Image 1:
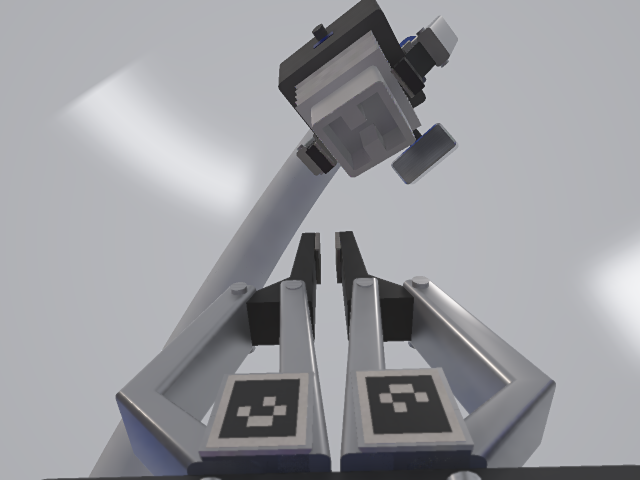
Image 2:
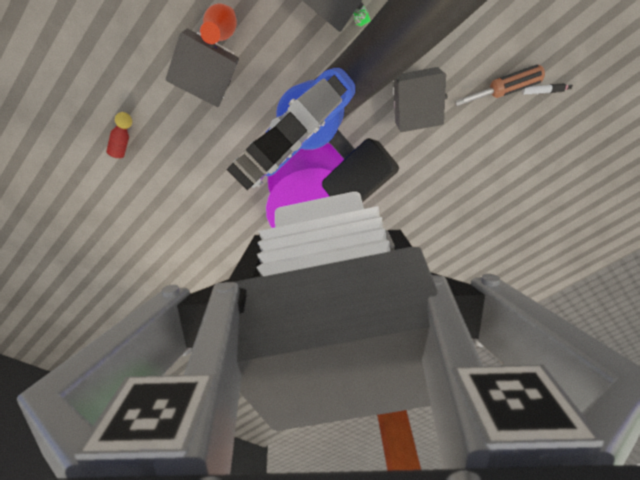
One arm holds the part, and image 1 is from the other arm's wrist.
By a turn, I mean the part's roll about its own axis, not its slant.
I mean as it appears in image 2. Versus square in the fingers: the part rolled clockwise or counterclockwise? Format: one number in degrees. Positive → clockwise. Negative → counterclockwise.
-9
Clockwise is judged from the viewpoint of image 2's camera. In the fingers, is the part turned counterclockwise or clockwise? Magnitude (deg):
counterclockwise, 9°
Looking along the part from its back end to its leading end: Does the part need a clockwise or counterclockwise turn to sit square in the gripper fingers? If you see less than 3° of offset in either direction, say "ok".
clockwise
